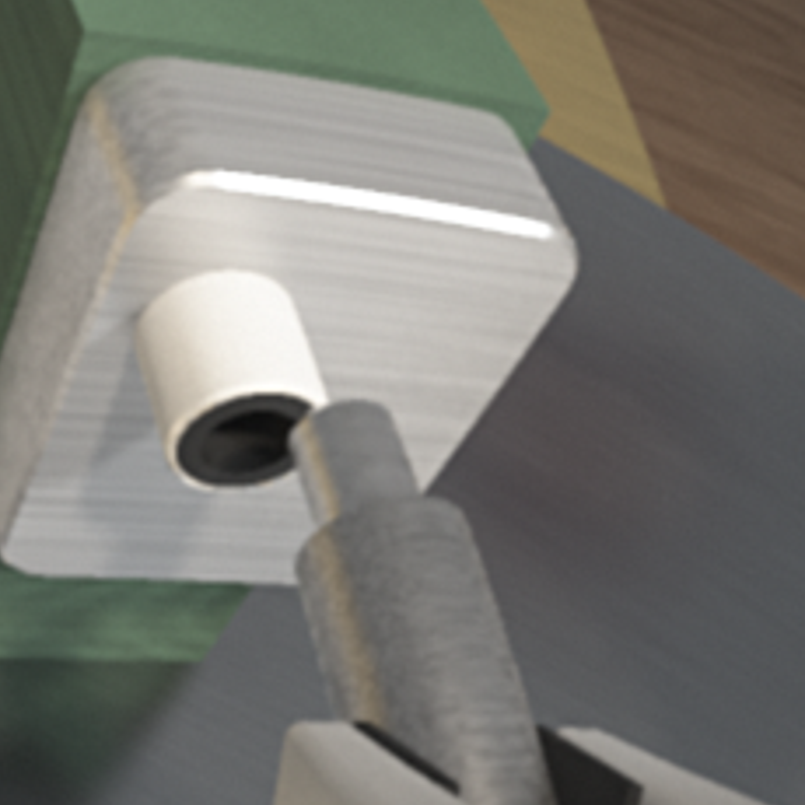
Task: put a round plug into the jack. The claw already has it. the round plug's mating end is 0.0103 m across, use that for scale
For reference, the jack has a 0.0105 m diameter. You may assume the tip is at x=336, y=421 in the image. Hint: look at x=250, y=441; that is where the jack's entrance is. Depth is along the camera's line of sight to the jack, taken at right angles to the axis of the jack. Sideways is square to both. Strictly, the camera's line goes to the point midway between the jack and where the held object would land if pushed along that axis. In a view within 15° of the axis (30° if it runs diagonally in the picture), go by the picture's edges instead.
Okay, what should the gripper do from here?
Shift the round plug 8.8 mm left and 9.0 mm farther from the camera. Then push it straight in.

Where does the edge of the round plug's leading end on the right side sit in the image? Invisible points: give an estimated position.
x=372, y=410

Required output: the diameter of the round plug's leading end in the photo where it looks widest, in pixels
75 px

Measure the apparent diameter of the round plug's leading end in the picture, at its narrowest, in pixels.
44 px

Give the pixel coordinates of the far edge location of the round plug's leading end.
x=342, y=442

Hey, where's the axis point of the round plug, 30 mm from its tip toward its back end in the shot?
x=431, y=715

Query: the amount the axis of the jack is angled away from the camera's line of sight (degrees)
55°

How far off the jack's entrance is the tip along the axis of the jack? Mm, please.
6.8 mm

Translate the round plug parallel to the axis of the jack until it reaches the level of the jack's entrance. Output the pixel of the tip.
x=316, y=364

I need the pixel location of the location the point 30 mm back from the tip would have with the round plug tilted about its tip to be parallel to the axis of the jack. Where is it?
x=425, y=715
